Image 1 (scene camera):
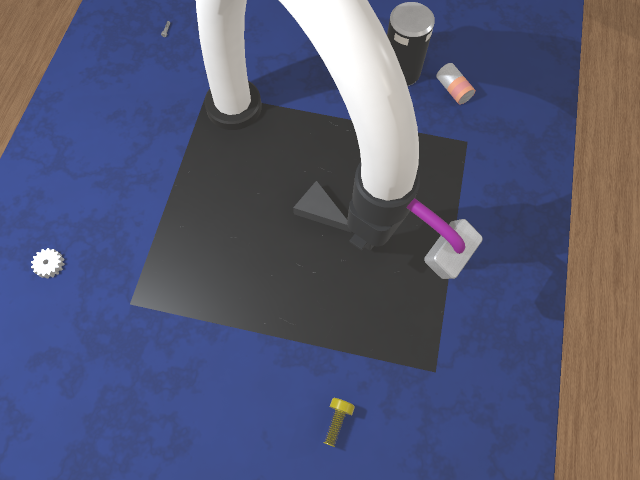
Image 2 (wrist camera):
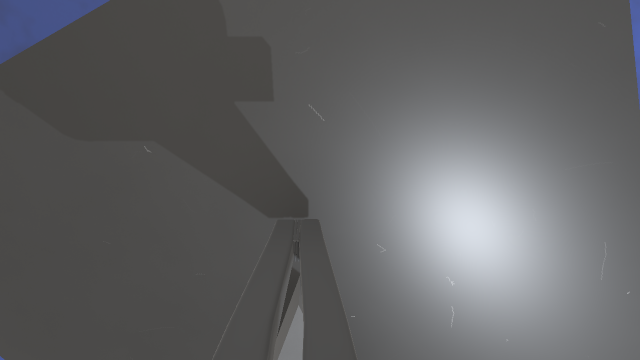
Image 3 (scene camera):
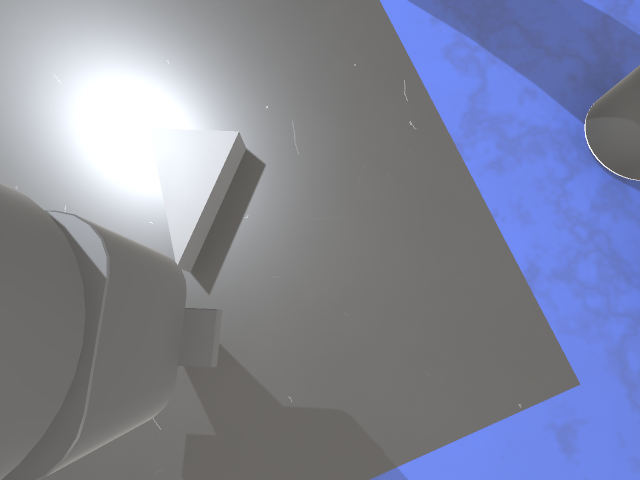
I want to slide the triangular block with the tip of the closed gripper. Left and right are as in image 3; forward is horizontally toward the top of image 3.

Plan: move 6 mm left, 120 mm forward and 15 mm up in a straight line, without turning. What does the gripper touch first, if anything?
The triangular block
